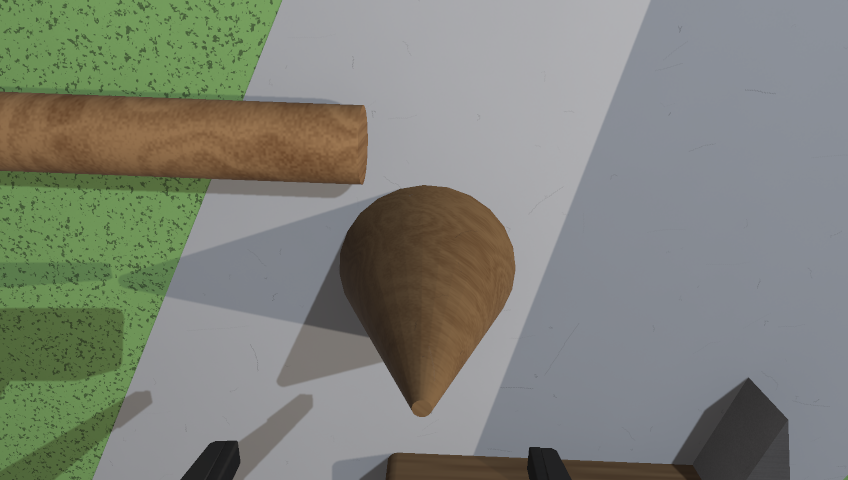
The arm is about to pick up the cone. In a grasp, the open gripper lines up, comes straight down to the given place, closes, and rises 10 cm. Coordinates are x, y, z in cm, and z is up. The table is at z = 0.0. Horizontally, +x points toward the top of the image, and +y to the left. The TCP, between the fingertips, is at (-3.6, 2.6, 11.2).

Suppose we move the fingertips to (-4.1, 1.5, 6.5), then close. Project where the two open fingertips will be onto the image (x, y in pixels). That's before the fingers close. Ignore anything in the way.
(331, 353) and (537, 357)

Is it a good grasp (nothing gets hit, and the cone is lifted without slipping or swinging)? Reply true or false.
true

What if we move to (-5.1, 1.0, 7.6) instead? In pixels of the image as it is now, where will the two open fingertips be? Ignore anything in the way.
(343, 404) and (559, 409)

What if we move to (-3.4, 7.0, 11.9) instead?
(16, 461) and (318, 468)

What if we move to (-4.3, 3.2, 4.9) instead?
(289, 330) and (476, 333)

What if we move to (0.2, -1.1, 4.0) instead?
(422, 192) and (619, 195)
